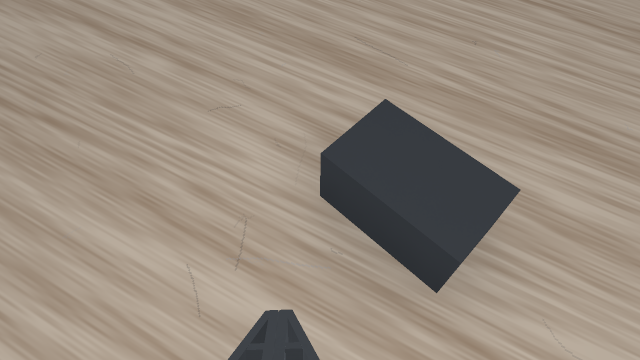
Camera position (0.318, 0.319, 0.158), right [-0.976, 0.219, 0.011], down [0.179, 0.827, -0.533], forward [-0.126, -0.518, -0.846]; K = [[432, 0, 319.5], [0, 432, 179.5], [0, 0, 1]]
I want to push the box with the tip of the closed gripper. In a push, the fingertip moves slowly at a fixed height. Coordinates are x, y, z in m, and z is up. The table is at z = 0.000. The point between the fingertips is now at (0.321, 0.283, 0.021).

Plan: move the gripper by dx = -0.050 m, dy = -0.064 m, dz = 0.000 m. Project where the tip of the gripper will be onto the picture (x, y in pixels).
(376, 136)

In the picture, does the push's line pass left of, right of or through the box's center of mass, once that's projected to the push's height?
Left of it

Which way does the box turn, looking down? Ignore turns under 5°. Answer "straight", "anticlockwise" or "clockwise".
clockwise

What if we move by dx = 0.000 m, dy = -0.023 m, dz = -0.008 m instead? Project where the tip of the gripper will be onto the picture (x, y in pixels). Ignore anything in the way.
(270, 263)
